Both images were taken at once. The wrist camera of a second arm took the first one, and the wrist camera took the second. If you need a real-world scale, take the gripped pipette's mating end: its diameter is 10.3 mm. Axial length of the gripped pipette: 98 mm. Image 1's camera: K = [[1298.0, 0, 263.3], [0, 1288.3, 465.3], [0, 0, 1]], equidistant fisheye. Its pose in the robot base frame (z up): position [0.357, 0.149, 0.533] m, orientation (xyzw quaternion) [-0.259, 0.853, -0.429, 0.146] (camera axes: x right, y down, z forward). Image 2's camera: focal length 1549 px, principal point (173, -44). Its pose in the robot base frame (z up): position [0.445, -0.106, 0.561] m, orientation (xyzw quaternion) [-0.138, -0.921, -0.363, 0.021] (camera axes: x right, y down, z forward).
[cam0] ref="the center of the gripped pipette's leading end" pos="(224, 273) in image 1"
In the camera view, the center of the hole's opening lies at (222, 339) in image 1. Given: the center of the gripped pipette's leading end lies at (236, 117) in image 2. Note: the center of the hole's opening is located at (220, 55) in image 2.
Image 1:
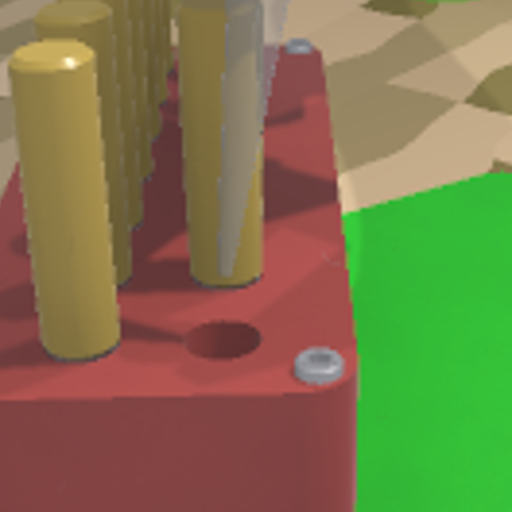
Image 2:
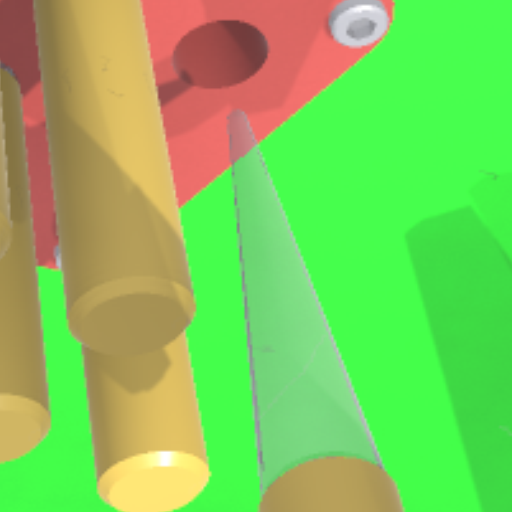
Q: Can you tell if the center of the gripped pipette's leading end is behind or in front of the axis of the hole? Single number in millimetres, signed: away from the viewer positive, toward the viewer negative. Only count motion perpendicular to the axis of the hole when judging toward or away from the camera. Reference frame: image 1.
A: 0.4

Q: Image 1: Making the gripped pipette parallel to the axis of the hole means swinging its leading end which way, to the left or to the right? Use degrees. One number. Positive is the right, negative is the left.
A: 9

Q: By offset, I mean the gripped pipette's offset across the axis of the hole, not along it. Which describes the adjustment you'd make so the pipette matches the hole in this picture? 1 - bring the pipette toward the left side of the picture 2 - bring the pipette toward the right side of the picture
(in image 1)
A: 1

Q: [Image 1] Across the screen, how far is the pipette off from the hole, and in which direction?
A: 0.7 mm to the right

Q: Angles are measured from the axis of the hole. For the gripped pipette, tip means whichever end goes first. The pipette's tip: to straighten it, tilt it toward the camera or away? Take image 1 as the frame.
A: Away, by 10°.

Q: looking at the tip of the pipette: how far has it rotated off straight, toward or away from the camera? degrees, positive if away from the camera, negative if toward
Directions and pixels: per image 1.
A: -10°
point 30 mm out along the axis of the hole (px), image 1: (212, 145)
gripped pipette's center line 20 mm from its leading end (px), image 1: (240, 134)
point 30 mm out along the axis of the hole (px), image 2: (268, 266)
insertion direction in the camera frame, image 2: [-0.14, -0.66, 0.74]
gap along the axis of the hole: 10.4 mm
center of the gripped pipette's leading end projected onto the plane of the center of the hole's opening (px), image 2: (221, 50)
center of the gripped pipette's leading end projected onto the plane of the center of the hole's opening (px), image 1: (227, 338)
